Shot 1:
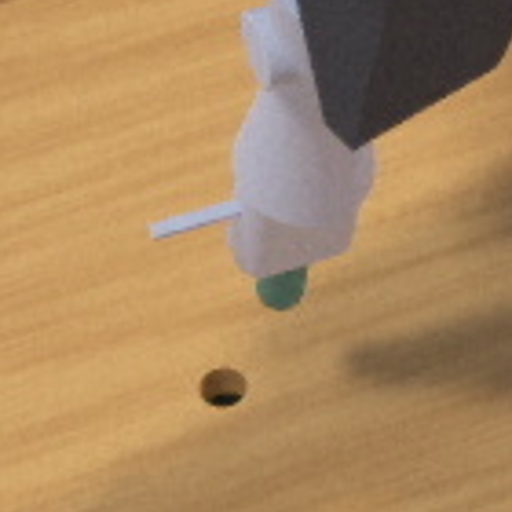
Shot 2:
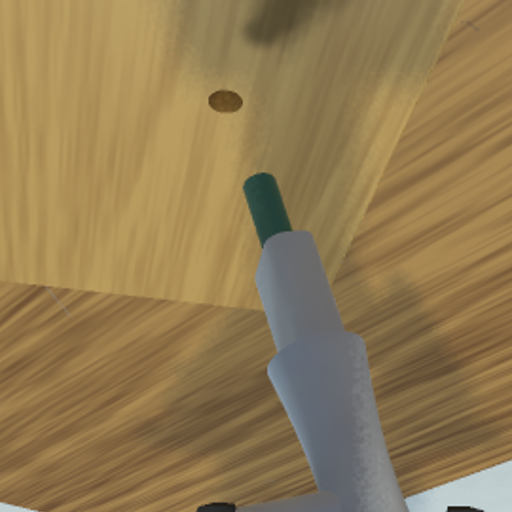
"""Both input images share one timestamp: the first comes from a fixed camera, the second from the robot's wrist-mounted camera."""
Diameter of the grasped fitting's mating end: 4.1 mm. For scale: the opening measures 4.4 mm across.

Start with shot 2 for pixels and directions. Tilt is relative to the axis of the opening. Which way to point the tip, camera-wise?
Toward the camera.
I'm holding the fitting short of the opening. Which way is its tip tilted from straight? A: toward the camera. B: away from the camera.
B
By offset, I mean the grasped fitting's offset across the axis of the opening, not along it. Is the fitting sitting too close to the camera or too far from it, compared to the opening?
Too close
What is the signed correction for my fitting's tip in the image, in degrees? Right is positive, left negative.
16°
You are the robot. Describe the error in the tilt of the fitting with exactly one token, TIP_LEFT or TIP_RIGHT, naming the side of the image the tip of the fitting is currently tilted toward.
TIP_LEFT
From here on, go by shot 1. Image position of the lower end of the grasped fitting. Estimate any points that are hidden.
(279, 290)
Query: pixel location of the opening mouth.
(223, 387)
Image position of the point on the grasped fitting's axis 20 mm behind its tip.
(299, 185)
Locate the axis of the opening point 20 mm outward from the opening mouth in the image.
(200, 249)
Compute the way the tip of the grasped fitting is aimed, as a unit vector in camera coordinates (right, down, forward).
[-0.14, 0.38, 0.92]
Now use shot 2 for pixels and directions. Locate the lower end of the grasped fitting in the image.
(259, 183)
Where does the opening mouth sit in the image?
(225, 101)
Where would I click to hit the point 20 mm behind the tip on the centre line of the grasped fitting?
(305, 326)
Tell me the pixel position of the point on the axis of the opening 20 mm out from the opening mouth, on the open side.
(223, 238)
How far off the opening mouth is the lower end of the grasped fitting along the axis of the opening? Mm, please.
15.4 mm
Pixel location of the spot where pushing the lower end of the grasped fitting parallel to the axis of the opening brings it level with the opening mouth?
(259, 77)
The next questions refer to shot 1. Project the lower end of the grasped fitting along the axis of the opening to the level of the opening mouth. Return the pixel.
(293, 395)
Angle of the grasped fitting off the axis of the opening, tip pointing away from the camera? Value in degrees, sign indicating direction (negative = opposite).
14
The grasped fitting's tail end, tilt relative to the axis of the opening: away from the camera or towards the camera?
Towards
